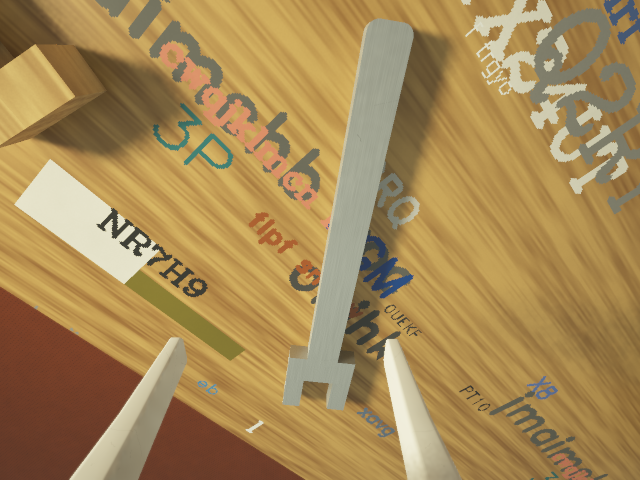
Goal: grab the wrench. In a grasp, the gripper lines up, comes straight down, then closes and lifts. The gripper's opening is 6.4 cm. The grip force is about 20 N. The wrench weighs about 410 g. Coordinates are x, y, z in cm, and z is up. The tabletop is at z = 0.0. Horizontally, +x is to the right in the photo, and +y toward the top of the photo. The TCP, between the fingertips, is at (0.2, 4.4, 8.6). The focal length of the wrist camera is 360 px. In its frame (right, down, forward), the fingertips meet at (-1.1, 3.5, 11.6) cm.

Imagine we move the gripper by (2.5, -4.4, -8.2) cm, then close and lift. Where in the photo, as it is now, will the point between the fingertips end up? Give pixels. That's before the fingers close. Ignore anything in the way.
(343, 302)

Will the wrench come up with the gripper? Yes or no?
Yes
